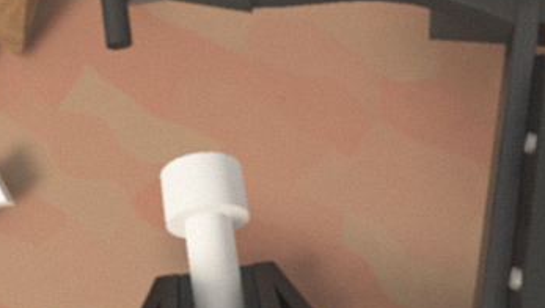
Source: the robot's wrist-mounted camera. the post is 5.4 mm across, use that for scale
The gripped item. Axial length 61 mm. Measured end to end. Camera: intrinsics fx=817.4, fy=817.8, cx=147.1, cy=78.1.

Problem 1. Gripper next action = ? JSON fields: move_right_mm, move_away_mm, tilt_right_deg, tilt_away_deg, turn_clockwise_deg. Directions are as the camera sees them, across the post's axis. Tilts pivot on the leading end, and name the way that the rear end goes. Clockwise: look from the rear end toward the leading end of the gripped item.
{"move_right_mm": -12.3, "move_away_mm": 0.7, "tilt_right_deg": 1, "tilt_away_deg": 18, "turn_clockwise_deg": 0}
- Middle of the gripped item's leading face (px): (200, 170)
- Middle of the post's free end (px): (119, 45)
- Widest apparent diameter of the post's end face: 27 px
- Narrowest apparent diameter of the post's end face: 8 px
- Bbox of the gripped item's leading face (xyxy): [160, 151, 240, 188]
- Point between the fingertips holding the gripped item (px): (217, 289)
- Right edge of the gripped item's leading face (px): (240, 166)
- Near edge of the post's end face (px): (118, 41)
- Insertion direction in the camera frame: [-0.13, -0.96, 0.27]
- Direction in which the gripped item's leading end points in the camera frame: [-0.09, -0.83, 0.55]
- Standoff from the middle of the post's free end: 26.9 mm
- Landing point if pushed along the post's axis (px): (180, 36)
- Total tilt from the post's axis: 18°
